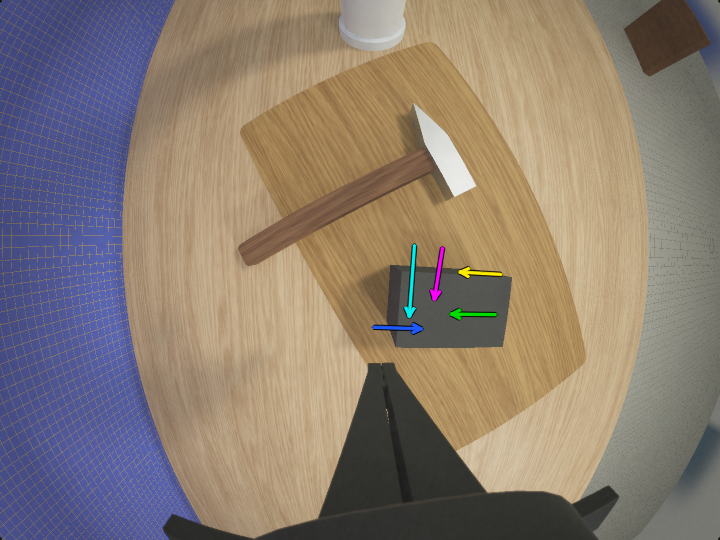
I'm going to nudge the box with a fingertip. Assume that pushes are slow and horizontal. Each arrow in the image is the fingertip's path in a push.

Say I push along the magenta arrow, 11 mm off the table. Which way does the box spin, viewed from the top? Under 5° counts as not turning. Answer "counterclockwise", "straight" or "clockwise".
straight
